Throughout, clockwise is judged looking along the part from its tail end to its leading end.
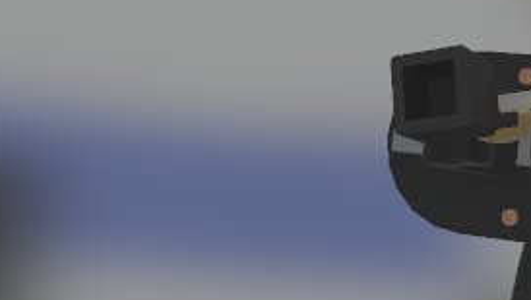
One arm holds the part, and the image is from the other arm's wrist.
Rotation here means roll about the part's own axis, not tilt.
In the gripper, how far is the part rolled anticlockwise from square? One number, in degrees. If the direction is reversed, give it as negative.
-13
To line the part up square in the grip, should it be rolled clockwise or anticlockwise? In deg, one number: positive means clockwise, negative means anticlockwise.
-13
